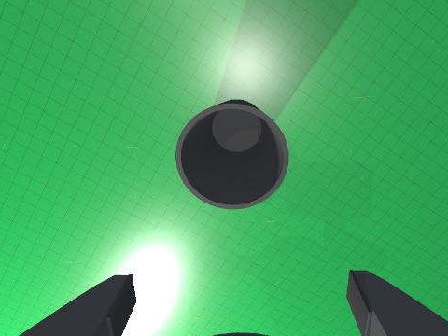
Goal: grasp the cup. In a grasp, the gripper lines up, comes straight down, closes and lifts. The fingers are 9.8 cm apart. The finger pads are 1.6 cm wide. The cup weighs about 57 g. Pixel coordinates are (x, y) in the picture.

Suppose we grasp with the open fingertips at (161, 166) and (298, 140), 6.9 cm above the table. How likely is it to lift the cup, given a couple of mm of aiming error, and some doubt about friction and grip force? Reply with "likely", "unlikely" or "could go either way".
likely
